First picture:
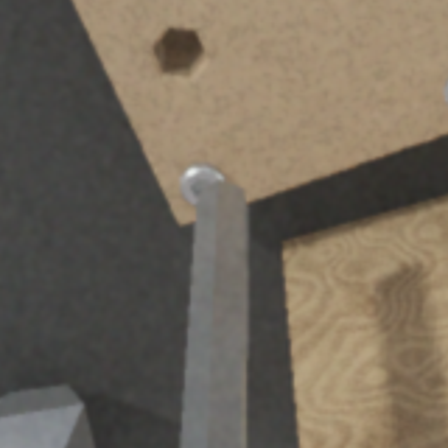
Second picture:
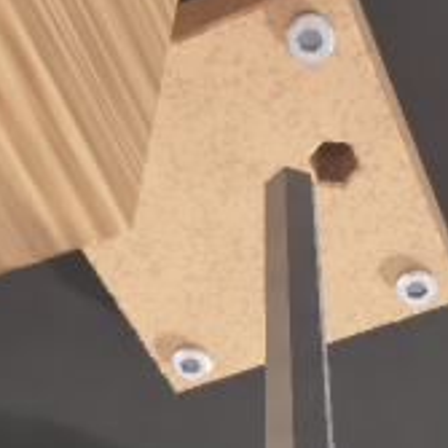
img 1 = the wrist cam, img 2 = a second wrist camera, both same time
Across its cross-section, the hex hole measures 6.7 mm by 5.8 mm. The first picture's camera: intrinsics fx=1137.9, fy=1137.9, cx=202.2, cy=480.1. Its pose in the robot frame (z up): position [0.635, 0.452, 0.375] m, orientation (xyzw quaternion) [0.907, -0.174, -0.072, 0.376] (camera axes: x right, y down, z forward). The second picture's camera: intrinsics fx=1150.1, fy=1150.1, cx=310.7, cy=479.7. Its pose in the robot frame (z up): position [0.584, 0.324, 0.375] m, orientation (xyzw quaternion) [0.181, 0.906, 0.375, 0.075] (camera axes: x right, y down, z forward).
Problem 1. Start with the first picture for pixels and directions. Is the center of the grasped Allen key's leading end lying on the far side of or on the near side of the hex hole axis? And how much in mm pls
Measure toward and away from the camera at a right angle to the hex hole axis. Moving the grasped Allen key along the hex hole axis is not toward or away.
far side, 8.2 mm
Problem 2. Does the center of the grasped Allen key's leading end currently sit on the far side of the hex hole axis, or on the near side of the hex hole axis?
far side
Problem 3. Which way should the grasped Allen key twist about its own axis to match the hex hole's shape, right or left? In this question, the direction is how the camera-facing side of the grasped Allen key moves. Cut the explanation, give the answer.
left
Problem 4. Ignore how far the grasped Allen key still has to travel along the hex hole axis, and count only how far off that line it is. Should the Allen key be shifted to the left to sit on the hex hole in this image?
Yes
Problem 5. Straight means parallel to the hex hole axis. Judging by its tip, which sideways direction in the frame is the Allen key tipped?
Right
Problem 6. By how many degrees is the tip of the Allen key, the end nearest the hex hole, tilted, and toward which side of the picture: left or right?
1.8° to the right
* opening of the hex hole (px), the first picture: [179, 55]
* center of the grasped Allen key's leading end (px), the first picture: [222, 201]
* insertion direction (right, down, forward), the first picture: [0.00, -0.71, 0.71]
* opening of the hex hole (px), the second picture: [333, 164]
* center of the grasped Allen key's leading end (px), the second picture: [290, 188]
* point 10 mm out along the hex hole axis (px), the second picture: [334, 205]
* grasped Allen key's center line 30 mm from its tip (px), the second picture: [296, 356]
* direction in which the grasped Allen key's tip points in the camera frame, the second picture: [-0.03, -0.70, 0.71]
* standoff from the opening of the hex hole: 19.7 mm
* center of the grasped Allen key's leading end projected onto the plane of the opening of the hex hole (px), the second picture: [292, 105]
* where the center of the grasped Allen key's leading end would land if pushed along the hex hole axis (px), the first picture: [220, 118]
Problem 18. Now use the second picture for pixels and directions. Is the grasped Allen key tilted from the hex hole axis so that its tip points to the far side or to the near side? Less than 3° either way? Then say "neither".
neither
